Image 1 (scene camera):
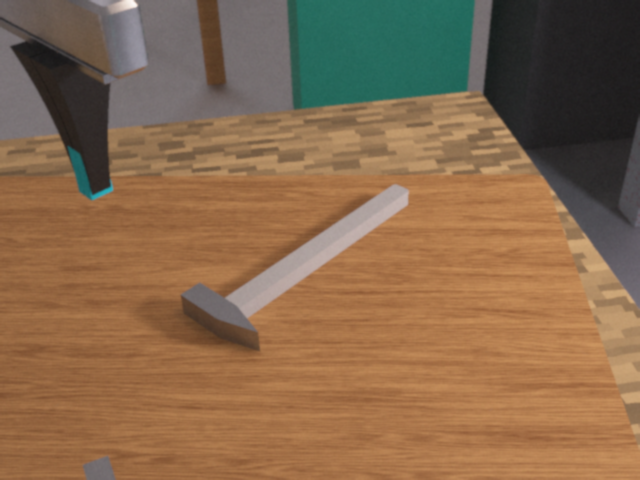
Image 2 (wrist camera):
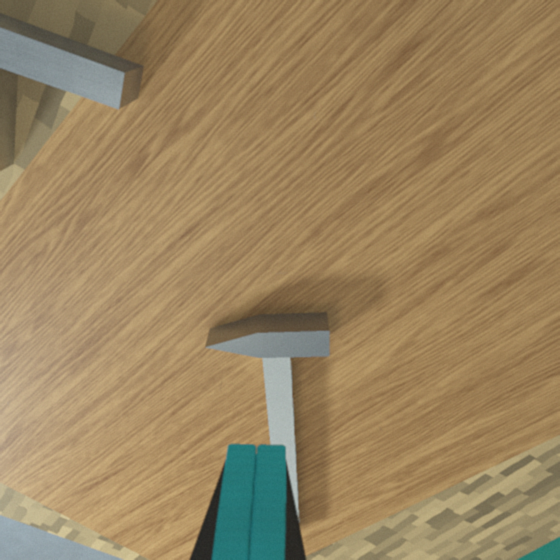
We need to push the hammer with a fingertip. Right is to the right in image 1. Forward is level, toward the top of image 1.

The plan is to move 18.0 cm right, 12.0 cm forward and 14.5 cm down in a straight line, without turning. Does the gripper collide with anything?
No
